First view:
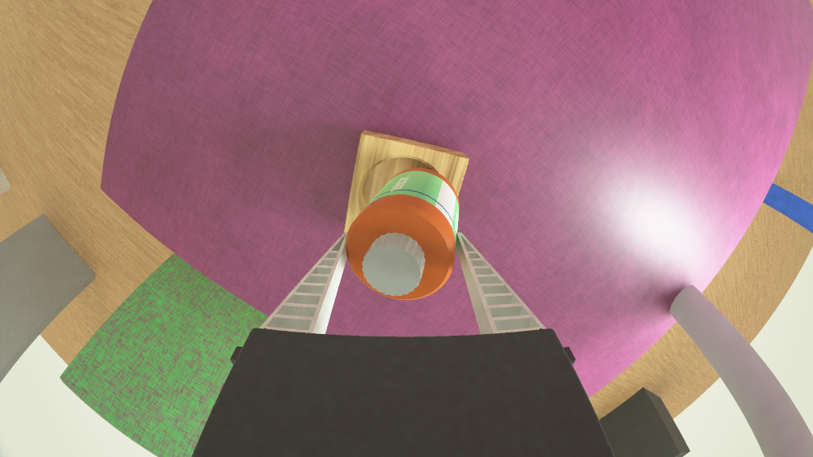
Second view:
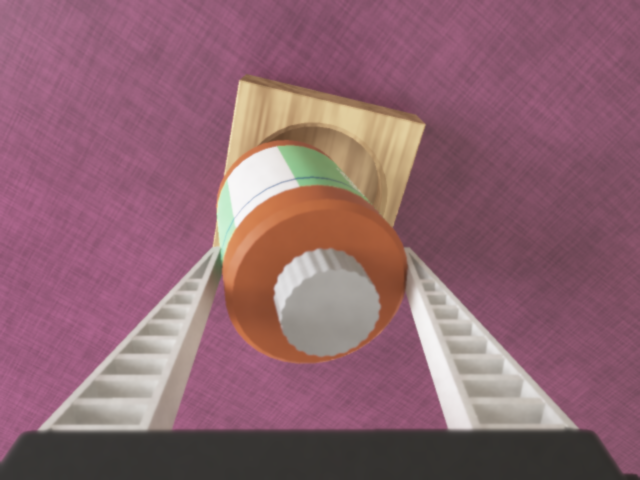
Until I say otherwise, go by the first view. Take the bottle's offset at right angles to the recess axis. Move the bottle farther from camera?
No
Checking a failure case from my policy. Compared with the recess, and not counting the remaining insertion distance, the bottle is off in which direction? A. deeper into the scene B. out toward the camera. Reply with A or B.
A
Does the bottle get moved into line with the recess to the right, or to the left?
left
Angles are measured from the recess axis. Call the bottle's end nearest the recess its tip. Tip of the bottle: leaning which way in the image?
Right
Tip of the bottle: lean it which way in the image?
Left
